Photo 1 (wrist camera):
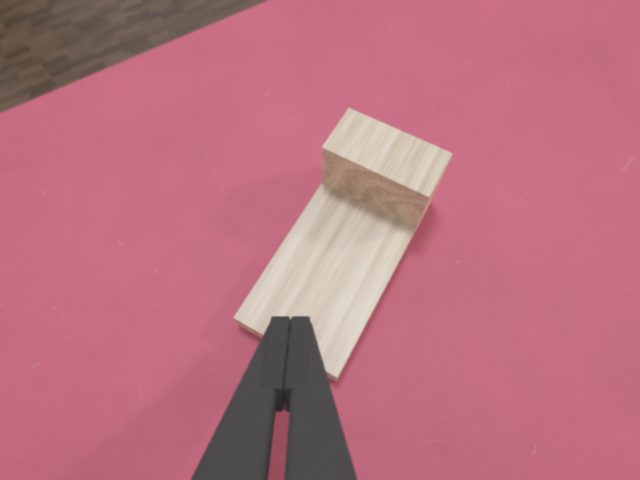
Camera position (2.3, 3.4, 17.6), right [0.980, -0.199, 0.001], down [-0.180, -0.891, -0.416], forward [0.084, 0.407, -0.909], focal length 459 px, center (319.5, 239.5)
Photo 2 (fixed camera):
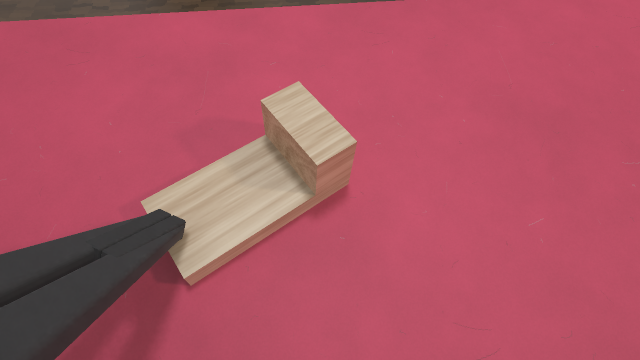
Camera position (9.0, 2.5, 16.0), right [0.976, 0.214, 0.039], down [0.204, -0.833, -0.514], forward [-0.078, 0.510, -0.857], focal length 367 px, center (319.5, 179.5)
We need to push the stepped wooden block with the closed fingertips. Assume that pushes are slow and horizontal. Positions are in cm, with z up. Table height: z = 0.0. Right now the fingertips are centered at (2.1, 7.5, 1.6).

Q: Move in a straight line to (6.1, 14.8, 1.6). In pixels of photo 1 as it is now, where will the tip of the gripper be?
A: (353, 140)

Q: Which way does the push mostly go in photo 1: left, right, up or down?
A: up

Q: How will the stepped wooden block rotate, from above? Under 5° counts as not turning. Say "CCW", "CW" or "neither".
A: CW

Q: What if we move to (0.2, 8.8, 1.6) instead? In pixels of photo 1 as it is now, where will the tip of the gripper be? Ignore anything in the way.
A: (233, 299)

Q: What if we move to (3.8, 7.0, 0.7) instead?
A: (341, 336)

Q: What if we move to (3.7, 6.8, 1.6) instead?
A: (339, 334)
